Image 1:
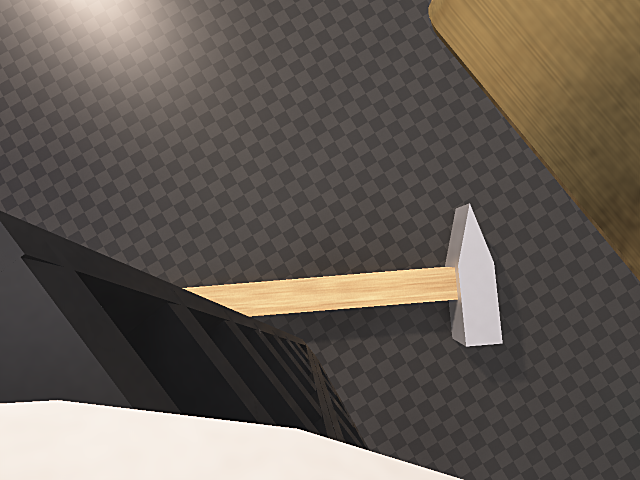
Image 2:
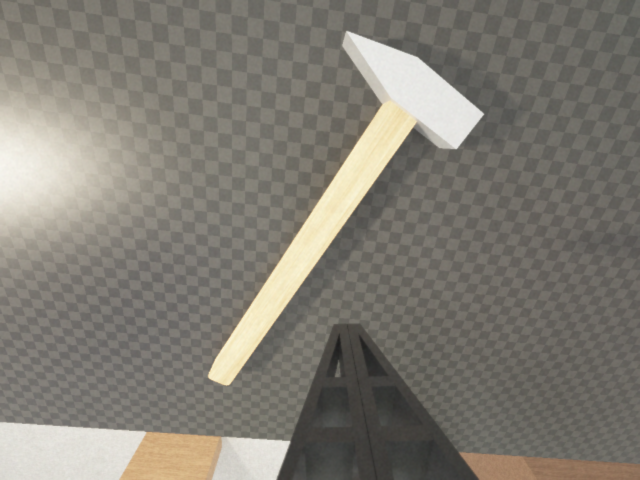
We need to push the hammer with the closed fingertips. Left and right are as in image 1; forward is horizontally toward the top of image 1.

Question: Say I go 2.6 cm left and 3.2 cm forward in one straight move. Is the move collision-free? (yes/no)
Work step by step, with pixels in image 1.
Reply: Path of the gripper's tip: (298, 359) to (228, 270)
Height above the table: 9.2 cm to 9.2 cm
Nothing is in the way.
Answer: yes
